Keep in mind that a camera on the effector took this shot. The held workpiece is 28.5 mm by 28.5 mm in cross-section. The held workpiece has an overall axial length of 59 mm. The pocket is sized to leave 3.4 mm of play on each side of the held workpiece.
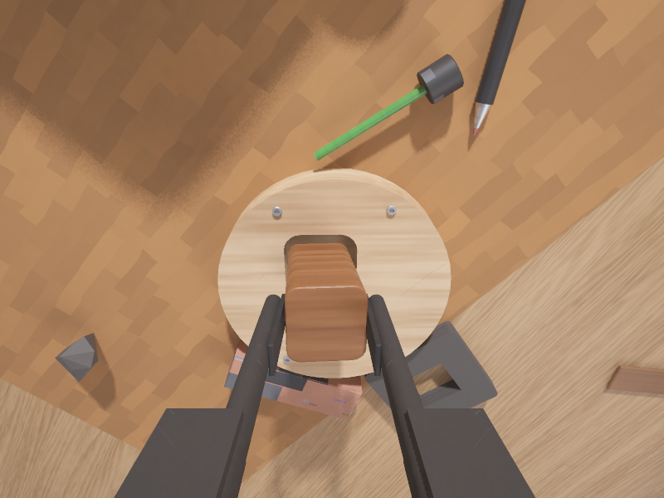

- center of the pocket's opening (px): [320, 267]
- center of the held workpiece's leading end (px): [318, 271]
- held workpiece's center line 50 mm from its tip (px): [325, 314]
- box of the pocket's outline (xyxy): [282, 234, 357, 297]
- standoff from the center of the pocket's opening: 3.5 mm
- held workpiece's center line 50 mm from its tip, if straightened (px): [316, 338]
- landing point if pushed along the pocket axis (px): [318, 268]
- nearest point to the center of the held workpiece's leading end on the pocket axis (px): [320, 271]

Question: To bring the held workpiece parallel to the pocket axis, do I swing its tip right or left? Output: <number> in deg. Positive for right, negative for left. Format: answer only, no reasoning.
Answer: 3

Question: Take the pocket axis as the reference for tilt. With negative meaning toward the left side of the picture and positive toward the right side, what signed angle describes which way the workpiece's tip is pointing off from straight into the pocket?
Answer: -3°

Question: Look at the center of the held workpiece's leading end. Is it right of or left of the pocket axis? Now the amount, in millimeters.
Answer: left, 1.1 mm

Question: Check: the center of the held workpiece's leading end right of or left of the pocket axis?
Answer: left

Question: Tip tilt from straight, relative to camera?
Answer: 12° away from the camera.
